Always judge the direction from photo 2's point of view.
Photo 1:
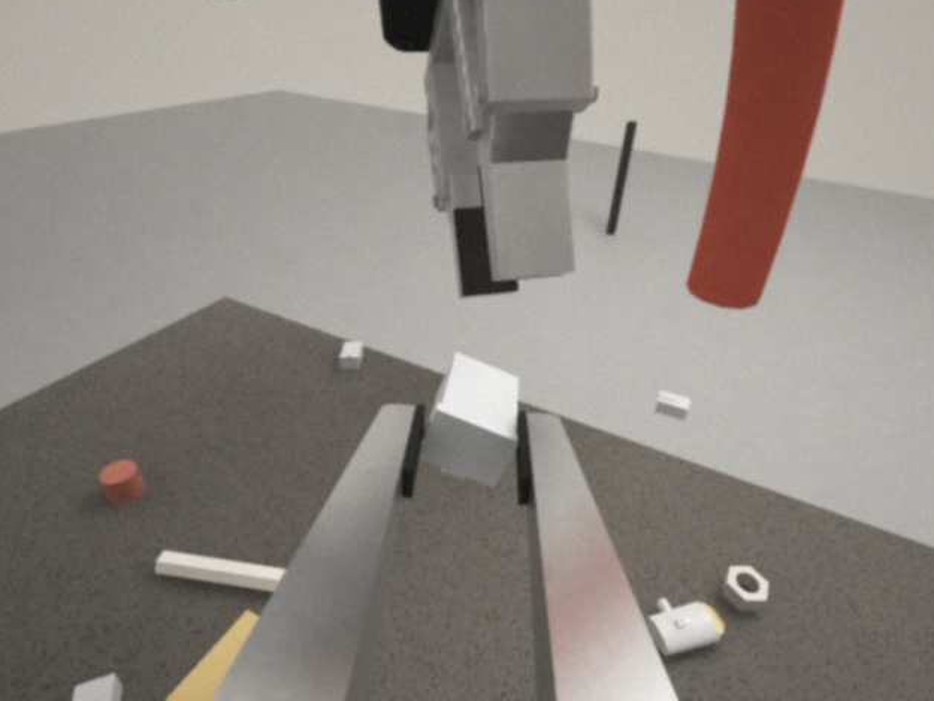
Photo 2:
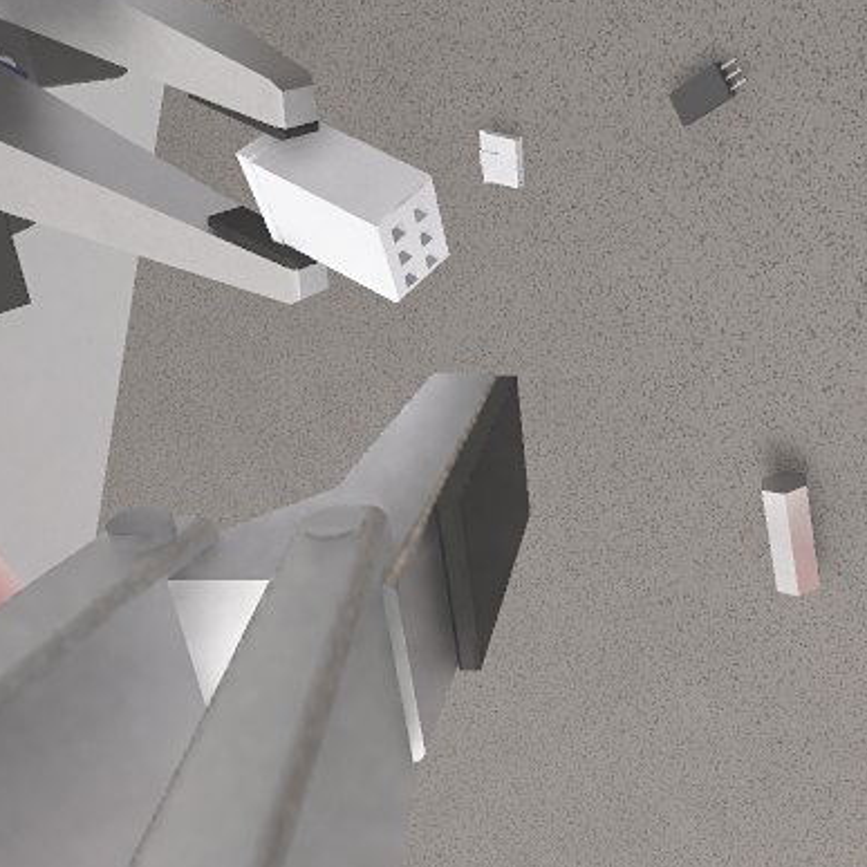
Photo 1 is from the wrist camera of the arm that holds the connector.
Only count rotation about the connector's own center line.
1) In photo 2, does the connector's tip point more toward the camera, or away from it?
Toward
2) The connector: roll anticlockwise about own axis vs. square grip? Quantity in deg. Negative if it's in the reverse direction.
19
